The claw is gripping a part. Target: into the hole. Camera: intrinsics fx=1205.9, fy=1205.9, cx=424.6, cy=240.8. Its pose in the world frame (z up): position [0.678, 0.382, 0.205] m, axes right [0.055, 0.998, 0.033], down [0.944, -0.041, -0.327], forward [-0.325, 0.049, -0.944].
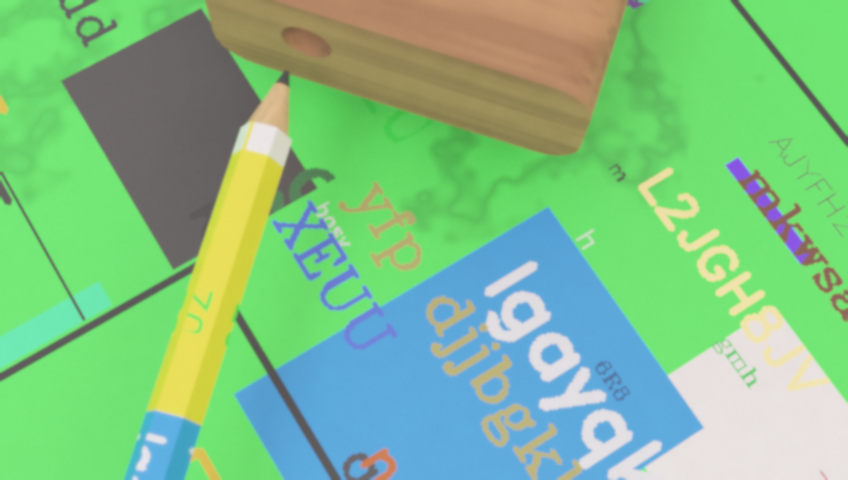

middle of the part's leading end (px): [286, 71]
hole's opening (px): [306, 42]
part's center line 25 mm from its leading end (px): [240, 212]
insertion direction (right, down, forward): [0.31, -0.89, 0.32]
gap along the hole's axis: 6.5 mm
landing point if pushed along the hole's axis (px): [300, 37]
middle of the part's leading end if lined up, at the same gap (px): [292, 76]
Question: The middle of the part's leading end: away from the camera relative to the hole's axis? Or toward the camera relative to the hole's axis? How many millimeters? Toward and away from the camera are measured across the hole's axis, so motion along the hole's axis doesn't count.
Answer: 0.9 mm toward
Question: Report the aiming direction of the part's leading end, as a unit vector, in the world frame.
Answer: [-0.95, 0.30, 0.01]
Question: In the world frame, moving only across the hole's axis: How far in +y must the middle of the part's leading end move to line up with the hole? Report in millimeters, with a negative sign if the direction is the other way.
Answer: 0.8
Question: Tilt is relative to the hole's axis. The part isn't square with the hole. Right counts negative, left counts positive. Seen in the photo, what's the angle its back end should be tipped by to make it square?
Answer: 4°
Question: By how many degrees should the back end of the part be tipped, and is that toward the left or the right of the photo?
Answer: 4°, toward the left.
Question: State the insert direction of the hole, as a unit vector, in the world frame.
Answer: [-0.93, 0.37, 0.00]
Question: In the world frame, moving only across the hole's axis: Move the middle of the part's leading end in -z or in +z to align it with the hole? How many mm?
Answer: 1.2 mm -z
